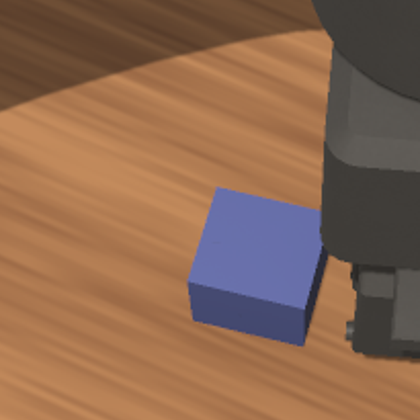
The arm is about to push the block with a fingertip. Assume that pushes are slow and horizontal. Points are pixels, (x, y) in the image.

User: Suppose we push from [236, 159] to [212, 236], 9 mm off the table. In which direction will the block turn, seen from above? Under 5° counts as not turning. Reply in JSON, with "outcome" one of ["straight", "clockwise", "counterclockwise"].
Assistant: {"outcome": "counterclockwise"}
